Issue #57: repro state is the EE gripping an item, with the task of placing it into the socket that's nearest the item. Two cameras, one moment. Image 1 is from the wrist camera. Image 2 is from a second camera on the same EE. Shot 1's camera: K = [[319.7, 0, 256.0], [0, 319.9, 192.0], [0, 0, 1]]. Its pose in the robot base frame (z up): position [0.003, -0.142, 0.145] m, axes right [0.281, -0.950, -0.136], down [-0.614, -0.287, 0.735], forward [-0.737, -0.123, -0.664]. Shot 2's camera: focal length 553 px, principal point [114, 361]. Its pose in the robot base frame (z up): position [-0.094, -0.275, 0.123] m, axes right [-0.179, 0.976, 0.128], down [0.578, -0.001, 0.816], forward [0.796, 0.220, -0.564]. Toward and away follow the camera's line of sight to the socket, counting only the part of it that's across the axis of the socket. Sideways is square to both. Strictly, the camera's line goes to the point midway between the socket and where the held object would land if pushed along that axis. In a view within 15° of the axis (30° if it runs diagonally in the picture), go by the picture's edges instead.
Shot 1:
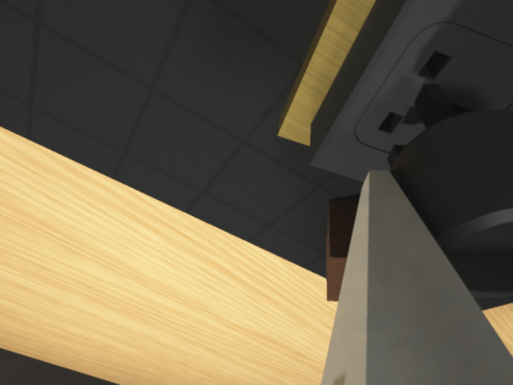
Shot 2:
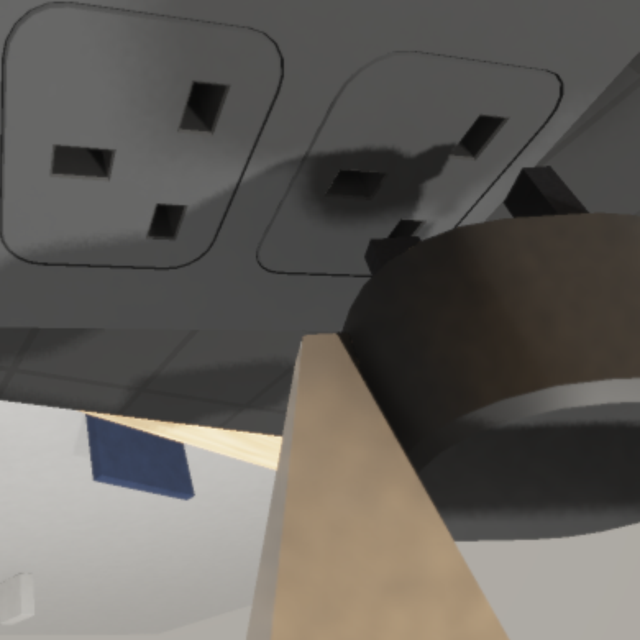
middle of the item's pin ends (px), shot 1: [440, 125]
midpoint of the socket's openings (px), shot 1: [436, 106]
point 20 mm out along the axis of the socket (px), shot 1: [453, 145]
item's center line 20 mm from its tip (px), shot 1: [467, 175]
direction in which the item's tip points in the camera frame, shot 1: [0.01, -0.79, 0.62]
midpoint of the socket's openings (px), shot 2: [392, 187]
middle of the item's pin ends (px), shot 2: [435, 242]
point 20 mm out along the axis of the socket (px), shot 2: [443, 266]
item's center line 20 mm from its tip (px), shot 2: [481, 329]
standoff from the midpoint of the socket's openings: 13.1 mm
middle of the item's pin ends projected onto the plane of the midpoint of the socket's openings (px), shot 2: [402, 193]
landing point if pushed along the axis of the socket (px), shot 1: [431, 101]

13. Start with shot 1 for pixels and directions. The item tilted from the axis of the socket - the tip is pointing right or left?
left

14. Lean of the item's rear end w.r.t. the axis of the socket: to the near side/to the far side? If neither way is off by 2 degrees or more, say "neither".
far side

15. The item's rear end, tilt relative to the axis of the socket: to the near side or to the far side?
far side

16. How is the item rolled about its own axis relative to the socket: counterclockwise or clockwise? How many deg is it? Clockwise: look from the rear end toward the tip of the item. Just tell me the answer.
15.1 degrees counterclockwise

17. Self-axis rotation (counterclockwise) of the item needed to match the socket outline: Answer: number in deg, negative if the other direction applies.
-15.1

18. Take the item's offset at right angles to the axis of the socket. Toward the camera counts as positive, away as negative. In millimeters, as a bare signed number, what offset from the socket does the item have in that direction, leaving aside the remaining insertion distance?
2.9
